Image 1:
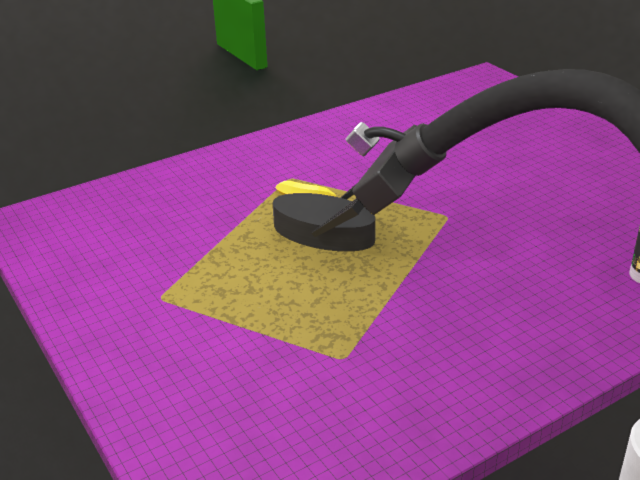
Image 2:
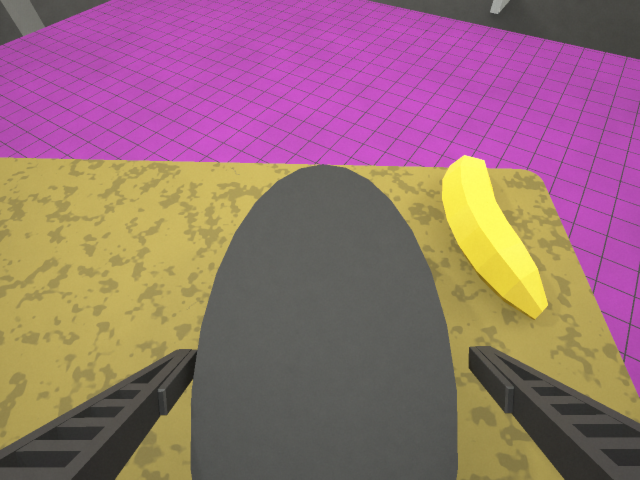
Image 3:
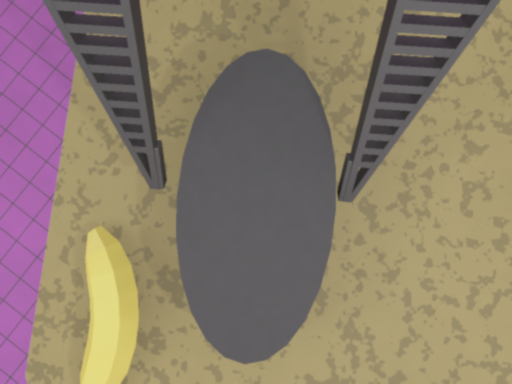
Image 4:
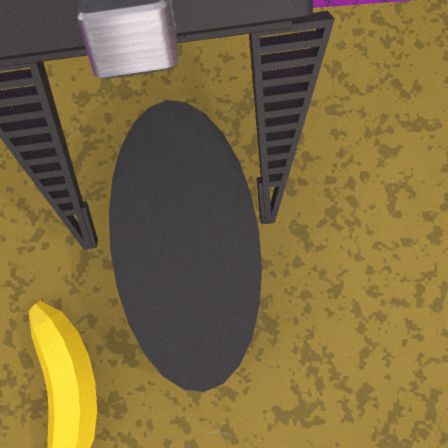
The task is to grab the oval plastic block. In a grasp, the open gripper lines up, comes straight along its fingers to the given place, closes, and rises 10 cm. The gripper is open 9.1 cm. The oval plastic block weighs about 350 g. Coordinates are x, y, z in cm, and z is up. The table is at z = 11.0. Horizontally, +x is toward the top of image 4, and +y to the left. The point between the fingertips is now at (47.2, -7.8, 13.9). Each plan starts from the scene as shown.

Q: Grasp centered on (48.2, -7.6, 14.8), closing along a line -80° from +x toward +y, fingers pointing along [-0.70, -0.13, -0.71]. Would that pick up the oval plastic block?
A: Yes

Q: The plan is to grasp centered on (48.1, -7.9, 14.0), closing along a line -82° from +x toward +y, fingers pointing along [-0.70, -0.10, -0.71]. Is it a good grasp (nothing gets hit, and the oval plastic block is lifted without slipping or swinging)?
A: Yes.

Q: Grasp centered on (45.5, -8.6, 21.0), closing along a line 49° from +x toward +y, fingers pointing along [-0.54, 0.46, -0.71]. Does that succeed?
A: No.

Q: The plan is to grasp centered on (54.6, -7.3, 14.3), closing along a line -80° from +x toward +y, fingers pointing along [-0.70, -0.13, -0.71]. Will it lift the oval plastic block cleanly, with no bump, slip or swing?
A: No

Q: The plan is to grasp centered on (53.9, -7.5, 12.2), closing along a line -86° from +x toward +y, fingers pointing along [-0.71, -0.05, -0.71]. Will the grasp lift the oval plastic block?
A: No.

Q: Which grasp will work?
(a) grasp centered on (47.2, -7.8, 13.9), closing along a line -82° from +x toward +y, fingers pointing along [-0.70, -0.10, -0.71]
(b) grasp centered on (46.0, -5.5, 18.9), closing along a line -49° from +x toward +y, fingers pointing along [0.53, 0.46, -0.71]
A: (a)

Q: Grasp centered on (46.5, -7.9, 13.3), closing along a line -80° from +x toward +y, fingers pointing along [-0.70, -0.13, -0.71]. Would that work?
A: Yes.

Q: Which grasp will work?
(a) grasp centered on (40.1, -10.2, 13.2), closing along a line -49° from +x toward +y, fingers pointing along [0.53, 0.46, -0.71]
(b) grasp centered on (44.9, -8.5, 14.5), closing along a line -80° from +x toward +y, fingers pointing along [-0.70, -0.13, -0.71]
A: (b)

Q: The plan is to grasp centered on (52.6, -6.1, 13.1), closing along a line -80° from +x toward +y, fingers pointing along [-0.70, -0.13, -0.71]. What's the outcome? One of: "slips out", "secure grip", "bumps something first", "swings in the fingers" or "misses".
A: slips out

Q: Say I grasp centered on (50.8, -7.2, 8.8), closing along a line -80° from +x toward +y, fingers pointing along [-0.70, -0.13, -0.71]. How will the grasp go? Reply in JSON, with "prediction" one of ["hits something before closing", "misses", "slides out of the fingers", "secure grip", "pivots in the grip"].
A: {"prediction": "hits something before closing"}
